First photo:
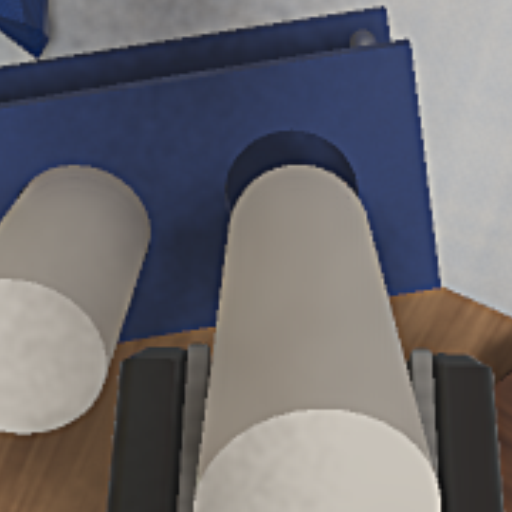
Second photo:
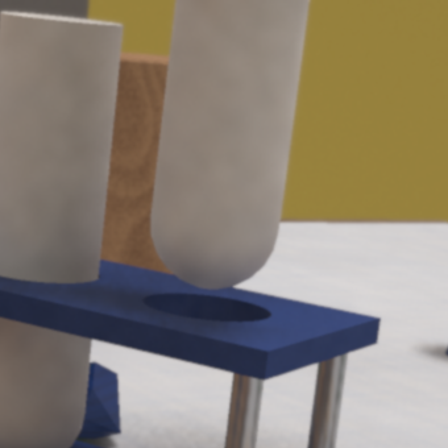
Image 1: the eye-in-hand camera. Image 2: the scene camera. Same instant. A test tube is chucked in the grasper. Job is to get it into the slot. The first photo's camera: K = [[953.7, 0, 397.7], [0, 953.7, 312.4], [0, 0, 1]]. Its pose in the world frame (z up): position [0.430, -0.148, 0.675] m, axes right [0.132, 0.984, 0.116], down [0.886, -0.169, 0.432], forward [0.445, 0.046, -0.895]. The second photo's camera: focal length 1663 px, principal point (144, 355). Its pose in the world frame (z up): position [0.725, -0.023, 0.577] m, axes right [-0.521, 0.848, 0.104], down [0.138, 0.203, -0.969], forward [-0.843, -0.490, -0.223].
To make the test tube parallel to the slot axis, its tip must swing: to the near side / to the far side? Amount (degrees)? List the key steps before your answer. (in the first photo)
Tip at (298, 213)
50 mm back along its center line: (307, 352)
If it were straight, that would be at (307, 358)
The difference has a component of 5.7 px to the near side
At about 7.59 px/mm, that's 5.7 / 7.59 = 0.8 mm
Its rear end leans asin(0.8 / 50) = 1° that way, so its tip points to the far side
=> 1° to the near side
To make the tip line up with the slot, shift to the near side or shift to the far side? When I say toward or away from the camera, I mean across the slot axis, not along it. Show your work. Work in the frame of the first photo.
The first photo: tip at (298, 213), slot at (292, 195)
The second photo: tip at (207, 286), slot at (206, 307)
Let g be the gap along the axis, d the offset away from the first photo's camera, and s the offset to the right in the first photo
s ≈ 0.8 mm
In the first photo it looks 2.9 mm out along the axis: 0.32 g + 0.95 d - 0.01 s = 2.9
In the second photo it looks 3.4 mm out along the axis: 0.98 g - 0.16 d - 0.11 s = 3.4
Solving: g = 3.8 mm, d = 1.8 mm
=> near side
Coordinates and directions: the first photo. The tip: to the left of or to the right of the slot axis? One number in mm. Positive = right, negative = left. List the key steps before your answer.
Tip at (298, 213), slot at (292, 195)
Gap along the axis ≈ 3.8 mm
Pushed straight in, it lands at (297, 205)
Its miss has a component of 5.0 px right
Scale that way ≈ 6.04 px/mm
Offset = 5.0 / 6.04 = 0.8 mm
=> 0.8
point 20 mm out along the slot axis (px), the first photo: (294, 239)
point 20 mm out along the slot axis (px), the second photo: (220, 190)
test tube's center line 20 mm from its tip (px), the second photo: (221, 168)
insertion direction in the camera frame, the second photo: [-0.10, 0.97, 0.22]
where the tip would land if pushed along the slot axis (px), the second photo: (204, 309)
